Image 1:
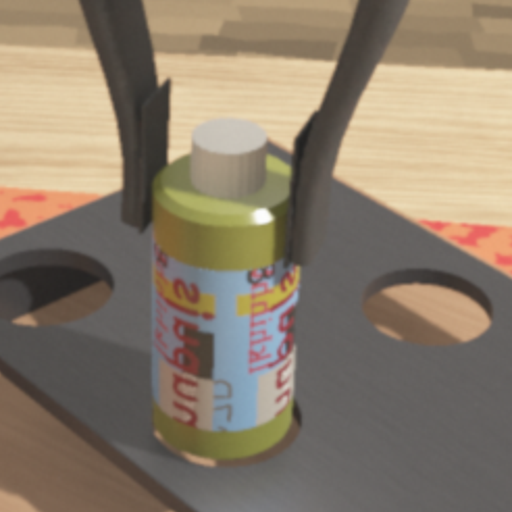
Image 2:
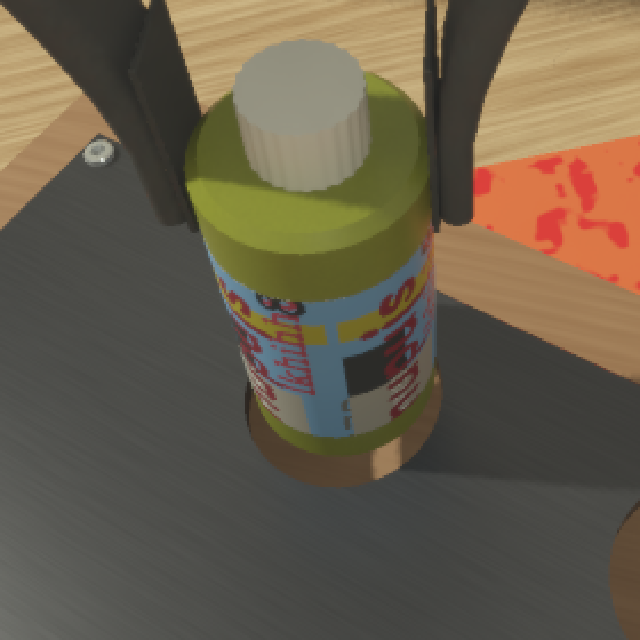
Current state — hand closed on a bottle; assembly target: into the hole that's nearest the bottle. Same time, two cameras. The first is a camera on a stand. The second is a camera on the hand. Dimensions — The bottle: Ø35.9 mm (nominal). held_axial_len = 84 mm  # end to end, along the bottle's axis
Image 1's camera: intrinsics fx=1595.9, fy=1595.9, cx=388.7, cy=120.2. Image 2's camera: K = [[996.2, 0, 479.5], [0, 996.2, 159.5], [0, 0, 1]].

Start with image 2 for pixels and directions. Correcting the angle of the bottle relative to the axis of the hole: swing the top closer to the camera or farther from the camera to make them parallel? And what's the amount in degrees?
0°
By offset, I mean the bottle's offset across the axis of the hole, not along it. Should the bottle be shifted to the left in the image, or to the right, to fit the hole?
It should be shifted to the left.
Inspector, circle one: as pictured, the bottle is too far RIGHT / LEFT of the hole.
Right
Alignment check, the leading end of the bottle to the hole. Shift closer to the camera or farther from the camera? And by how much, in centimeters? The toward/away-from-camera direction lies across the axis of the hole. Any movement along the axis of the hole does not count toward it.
closer, 0.3 cm
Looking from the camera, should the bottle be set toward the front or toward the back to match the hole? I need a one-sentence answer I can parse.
It should be set toward the front.
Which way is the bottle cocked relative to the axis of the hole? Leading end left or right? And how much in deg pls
left, 1°
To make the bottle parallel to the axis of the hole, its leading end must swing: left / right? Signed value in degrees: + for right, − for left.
1
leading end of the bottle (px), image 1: [222, 419]
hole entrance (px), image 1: [227, 417]
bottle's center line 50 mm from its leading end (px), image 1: [226, 258]
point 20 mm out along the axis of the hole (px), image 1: [230, 355]
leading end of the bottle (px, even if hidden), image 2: [346, 374]
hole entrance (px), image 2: [344, 390]
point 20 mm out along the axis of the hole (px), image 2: [333, 341]
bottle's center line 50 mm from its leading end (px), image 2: [323, 231]
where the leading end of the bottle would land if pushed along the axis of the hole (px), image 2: [346, 377]
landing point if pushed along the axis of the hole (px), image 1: [222, 423]
